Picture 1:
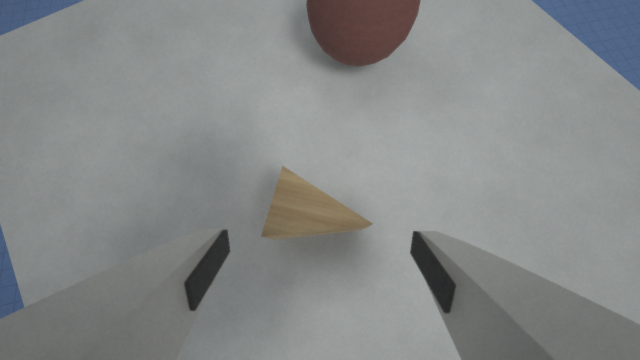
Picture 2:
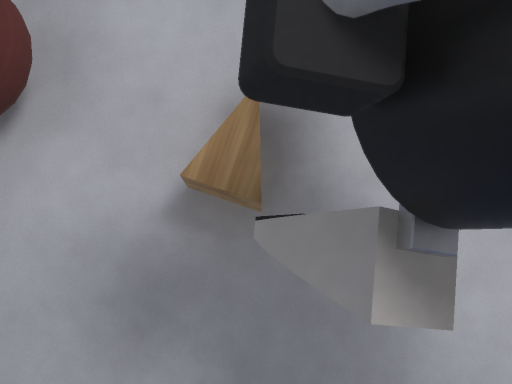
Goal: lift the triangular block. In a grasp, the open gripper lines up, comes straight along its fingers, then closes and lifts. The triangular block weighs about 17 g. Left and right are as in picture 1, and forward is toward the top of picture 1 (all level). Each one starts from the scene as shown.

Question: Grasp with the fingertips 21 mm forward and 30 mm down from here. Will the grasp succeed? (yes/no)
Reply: yes

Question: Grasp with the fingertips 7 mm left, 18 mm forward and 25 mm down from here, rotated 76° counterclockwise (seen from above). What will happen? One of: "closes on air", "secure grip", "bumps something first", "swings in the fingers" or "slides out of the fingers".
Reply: secure grip

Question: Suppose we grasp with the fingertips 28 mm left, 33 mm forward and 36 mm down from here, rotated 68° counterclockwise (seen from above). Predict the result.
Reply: It's held firmly, and lifts cleanly.

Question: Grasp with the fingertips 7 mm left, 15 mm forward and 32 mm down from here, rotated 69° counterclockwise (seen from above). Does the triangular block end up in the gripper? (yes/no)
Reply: yes

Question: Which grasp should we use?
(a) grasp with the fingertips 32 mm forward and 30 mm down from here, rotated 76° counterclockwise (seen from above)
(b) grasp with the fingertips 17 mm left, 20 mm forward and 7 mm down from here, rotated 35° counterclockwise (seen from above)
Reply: (a)

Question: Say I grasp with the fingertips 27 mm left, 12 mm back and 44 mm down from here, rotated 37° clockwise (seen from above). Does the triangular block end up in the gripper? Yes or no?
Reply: No

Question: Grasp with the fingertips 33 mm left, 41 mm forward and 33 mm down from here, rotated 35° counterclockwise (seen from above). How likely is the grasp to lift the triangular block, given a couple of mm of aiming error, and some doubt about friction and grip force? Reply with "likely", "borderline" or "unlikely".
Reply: unlikely

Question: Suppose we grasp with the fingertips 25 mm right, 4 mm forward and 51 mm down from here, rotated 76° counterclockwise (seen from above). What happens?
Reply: A finger hits the table on the way in.

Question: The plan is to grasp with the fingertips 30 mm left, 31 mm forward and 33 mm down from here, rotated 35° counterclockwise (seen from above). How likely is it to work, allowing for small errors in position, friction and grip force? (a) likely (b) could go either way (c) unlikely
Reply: b
